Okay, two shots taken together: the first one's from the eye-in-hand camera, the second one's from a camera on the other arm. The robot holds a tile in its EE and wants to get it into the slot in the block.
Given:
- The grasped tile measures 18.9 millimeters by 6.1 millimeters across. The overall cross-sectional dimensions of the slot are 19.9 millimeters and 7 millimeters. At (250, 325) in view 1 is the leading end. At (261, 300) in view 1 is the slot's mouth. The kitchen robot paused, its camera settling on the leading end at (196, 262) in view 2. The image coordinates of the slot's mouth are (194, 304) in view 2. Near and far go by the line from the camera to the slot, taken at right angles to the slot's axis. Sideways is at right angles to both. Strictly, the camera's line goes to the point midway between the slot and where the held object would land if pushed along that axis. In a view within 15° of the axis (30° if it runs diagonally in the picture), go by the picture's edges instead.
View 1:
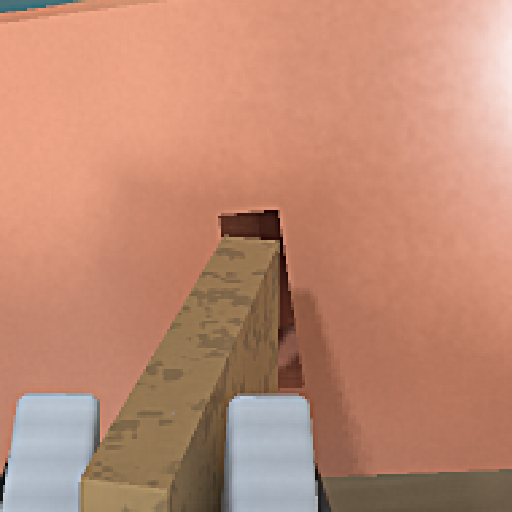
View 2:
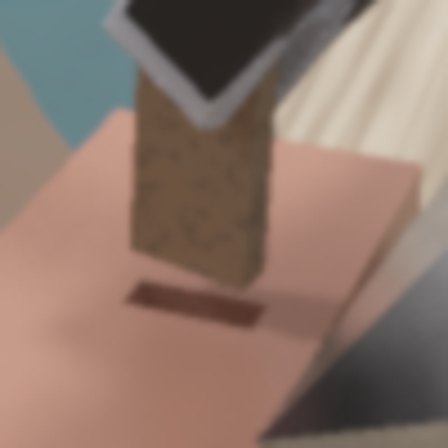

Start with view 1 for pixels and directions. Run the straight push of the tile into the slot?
Not yet. Twist the tile 10.1° counterclockwise, as seen from its rear end. Then push it straight in.
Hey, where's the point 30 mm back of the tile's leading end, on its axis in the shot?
(181, 485)
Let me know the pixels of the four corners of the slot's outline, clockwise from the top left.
(218, 215), (278, 209), (304, 387), (244, 390)
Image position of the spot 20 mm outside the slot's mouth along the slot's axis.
(221, 376)
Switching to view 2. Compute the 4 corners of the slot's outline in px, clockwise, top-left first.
(140, 279), (268, 305), (252, 330), (121, 303)
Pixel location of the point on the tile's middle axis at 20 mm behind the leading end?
(203, 137)
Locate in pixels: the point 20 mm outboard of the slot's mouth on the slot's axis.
(195, 181)
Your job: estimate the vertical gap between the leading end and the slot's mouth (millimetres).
7.0 mm
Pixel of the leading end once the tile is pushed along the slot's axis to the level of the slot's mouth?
(196, 303)
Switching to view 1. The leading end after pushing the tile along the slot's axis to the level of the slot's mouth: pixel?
(262, 301)
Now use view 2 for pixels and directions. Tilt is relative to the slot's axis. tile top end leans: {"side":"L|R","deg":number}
{"side":"R","deg":2.6}
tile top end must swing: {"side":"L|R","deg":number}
{"side":"L","deg":2.6}
